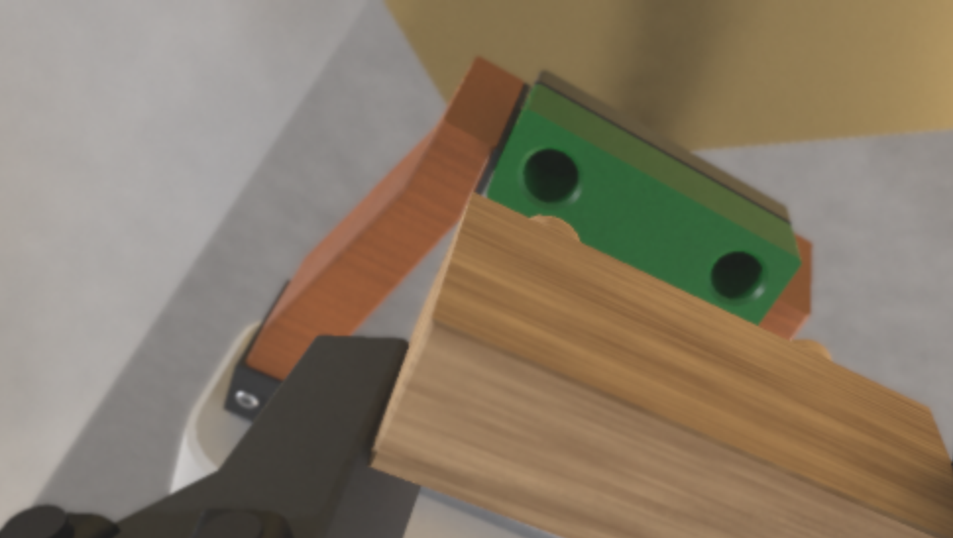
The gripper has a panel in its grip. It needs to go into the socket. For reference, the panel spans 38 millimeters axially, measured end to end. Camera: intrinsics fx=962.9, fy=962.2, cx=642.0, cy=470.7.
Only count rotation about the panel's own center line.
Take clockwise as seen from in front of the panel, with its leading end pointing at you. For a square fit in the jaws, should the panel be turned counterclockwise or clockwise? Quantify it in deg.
Clockwise, 28°

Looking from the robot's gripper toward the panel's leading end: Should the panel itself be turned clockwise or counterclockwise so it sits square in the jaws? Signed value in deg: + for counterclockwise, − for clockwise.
28

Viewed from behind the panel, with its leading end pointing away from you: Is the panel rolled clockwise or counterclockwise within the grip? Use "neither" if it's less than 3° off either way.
Clockwise

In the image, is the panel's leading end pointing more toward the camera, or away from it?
Away

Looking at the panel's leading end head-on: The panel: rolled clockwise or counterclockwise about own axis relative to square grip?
Counterclockwise
